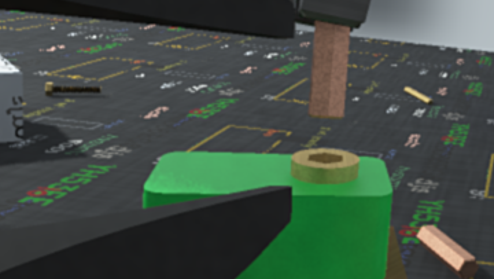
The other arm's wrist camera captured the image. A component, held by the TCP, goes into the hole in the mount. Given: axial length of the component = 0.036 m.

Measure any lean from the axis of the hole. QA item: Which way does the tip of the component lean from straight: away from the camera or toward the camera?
The tip leans 14° toward the camera.
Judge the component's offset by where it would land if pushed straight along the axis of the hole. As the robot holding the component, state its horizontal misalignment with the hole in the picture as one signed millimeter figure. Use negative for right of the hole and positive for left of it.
+0.7 mm
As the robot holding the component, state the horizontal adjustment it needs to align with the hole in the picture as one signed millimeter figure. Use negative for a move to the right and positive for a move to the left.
-0.7 mm
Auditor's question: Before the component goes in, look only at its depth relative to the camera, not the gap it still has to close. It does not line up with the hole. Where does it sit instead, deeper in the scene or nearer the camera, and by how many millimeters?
Deeper in the scene, 1.8 mm
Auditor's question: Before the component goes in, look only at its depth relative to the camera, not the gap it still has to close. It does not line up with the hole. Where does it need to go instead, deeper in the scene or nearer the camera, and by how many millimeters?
Nearer the camera, 1.8 mm
